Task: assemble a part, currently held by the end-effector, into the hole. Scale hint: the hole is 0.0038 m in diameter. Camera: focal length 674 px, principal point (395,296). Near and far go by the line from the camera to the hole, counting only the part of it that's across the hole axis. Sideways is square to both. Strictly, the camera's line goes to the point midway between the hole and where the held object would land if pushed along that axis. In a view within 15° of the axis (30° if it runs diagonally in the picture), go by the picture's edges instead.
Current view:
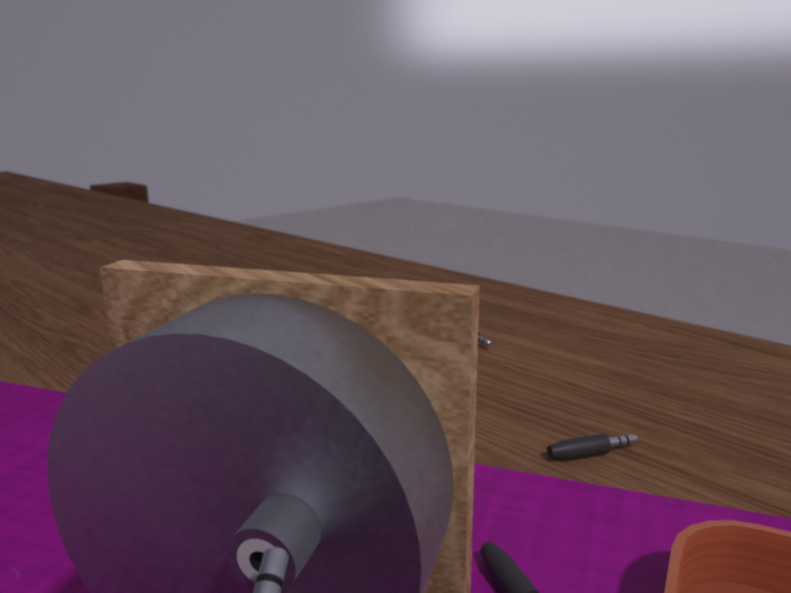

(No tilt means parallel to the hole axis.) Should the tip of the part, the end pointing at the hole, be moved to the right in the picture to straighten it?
Yes

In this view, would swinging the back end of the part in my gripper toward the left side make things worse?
No

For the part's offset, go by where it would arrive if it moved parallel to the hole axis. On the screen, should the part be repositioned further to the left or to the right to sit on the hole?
It should be repositioned further to the left.

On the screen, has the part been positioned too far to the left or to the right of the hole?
It has been positioned too far to the right.

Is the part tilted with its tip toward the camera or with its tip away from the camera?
It's tilted 13° with its tip toward the camera.

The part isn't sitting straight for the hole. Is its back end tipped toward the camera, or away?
Away

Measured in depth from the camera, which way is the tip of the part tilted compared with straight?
Toward the camera

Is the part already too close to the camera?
Yes

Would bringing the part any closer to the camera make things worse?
Yes

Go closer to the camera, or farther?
Farther.
